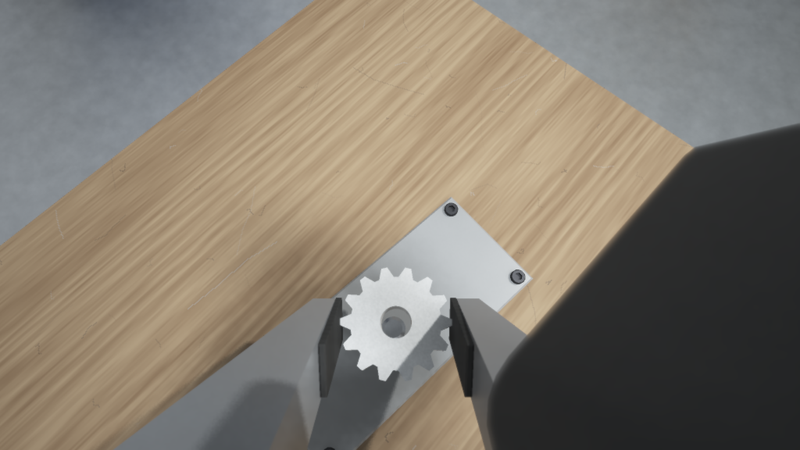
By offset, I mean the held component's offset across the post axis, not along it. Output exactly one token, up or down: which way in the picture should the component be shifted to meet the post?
down
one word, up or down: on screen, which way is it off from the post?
up
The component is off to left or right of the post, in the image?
Right
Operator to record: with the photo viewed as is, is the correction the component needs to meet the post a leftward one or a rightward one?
Leftward
